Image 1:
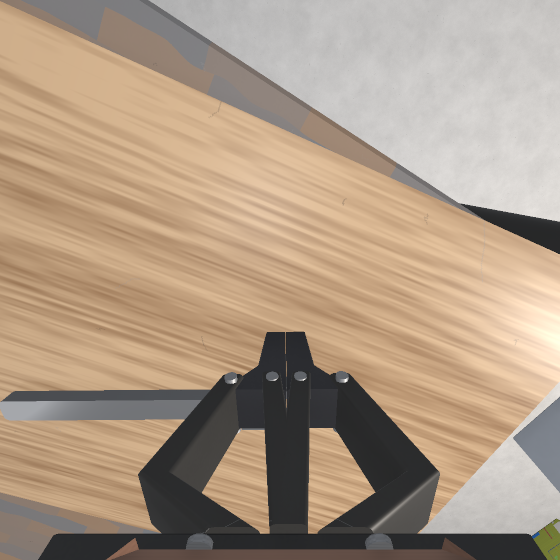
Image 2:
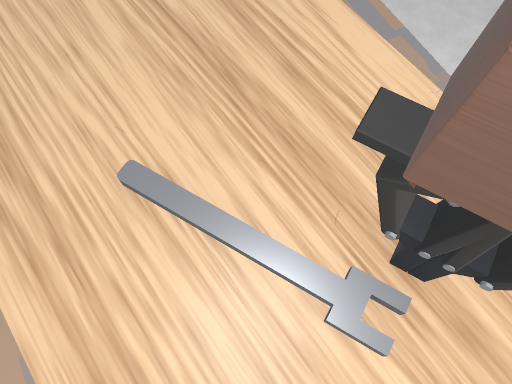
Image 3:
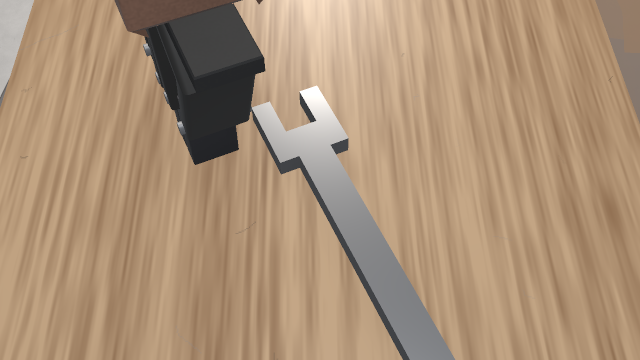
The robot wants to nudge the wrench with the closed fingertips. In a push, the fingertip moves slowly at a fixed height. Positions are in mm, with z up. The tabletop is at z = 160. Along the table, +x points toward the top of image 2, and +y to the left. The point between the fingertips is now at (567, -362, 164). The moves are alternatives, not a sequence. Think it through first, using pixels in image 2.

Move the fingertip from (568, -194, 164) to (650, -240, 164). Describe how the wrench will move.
Center of mass: (263, 250)
Path: (73, 253) to (179, 114)
Looking along the push, its line passes 80 mm left of the center of mass.
Pushing on the left turns it clockwise.
Answer: It slides, and turns clockwise by about 30° (seen from above).

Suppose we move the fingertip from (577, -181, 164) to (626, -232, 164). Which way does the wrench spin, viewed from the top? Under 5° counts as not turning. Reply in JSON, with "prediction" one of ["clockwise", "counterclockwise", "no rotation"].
Center of mass: (263, 250)
Path: (50, 236) to (161, 151)
Looking along the push, its line passes 78 mm left of the center of mass.
Pushing on the left turns it clockwise.
Answer: {"prediction": "clockwise"}

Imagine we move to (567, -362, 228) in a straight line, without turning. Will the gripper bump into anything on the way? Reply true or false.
Path of the gripper's tip: (413, 256) to (484, 212)
Height above the table: 4 mm to 68 mm
Nothing is in the way.
Answer: false
